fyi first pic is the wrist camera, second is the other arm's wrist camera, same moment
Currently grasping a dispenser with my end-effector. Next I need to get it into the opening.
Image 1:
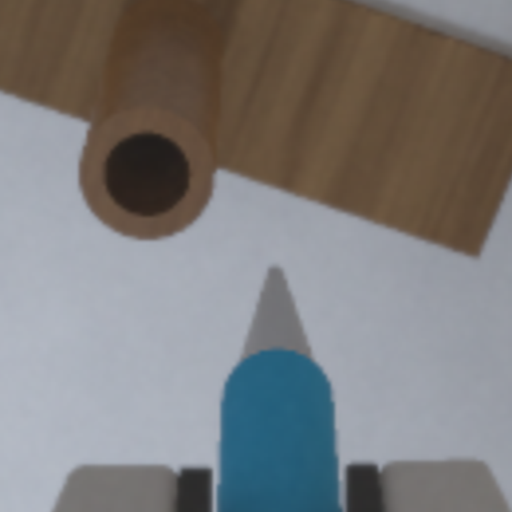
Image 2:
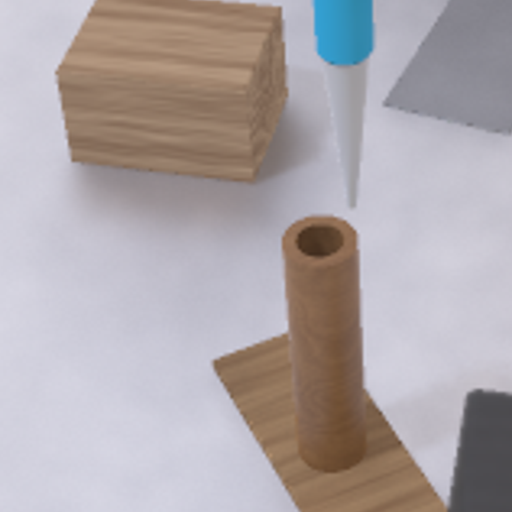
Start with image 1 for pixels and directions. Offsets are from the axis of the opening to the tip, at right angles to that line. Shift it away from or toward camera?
Toward
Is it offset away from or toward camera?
Away
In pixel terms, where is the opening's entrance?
[146, 174]
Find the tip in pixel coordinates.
[275, 273]
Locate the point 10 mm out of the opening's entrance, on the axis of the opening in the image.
[142, 201]
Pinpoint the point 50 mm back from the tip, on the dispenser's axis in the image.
[278, 473]
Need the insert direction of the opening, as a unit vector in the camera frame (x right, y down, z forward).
[0.04, -0.37, 0.93]
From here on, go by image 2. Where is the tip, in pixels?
[352, 206]
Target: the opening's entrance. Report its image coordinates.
[320, 240]
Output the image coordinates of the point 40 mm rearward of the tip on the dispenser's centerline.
[343, 18]
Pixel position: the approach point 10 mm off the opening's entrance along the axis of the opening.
[317, 200]
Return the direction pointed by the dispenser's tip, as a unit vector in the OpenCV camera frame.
[0.05, 0.75, 0.66]
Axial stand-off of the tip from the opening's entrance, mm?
19 mm
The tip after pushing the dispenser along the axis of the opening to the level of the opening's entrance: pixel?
[355, 286]
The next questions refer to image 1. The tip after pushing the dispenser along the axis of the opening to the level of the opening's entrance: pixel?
[274, 215]
